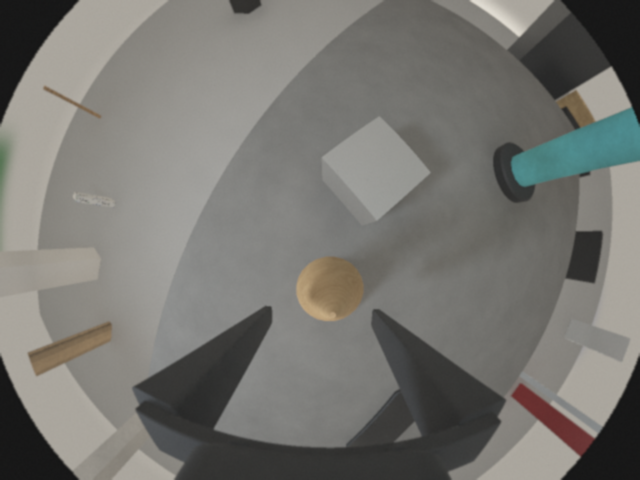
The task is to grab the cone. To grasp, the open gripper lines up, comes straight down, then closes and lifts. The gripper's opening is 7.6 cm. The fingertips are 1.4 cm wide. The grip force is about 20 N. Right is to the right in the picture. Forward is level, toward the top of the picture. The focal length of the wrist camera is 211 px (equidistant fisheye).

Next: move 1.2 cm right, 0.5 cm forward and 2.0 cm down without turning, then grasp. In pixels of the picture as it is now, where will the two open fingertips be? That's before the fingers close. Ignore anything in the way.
[291, 301] and [381, 303]

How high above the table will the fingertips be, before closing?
4.8 cm

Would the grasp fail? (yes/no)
no
